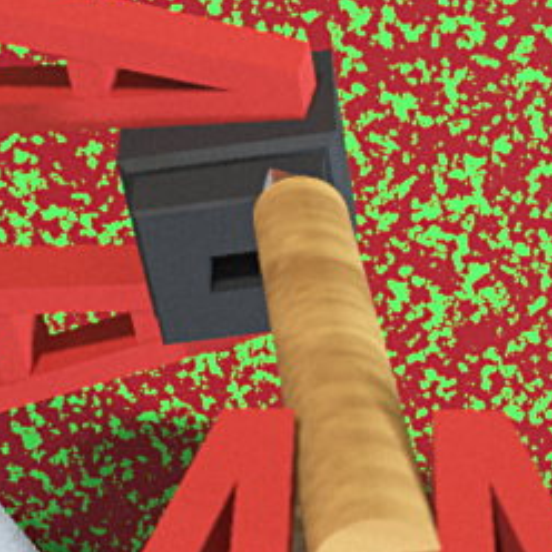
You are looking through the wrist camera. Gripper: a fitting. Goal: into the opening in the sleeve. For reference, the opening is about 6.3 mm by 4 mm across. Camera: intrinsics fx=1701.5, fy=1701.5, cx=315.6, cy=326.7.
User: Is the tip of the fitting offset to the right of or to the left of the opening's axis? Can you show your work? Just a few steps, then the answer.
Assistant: Tip at (295, 191), opening at (240, 271)
Gap along the axis ≈ 2.2 mm
Pushed straight in, it lands at (294, 178)
Its miss has a component of 53.4 px to the right
Scale that way ≈ 11.28 px/mm
Offset = 53.4 / 11.28 = 4.7 mm
Answer: Right
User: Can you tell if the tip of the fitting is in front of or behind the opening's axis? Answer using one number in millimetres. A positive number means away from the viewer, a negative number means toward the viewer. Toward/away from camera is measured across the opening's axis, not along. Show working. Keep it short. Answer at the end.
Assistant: Tip at (295, 191), opening at (240, 271)
Gap along the axis ≈ 2.2 mm
Pushed straight in, it lands at (294, 178)
Its miss has a component of 93.1 px toward the viewer
Scale that way ≈ 9.47 px/mm
Offset = 93.1 / 9.47 = 9.8 mm
Answer: -9.8
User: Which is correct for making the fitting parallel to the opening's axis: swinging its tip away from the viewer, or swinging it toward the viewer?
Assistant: Toward
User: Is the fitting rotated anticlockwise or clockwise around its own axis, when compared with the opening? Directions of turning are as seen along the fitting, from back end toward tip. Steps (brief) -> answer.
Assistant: Across its tip, its midline runs from (264, 184) to (325, 199)
Matched to the opening, that would run from (263, 197) to (326, 185)
So it's rolled about 26° clockwise
Answer: Clockwise
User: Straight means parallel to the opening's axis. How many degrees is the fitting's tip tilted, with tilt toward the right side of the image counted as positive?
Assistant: -5°
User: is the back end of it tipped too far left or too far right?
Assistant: right
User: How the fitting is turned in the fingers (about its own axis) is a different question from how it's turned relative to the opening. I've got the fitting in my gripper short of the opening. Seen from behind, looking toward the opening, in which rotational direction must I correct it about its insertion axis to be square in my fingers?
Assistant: Counter-clockwise
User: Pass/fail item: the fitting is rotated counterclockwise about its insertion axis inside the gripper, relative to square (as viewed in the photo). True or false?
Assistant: False
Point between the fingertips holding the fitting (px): (363, 443)
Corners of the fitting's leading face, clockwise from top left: (269, 167), (331, 182), (319, 215), (258, 200)
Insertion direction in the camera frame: [-0.02, -0.59, 0.80]
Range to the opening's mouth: 15.4 cm
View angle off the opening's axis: 35 deg
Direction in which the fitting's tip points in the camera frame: [-0.10, -0.49, 0.87]
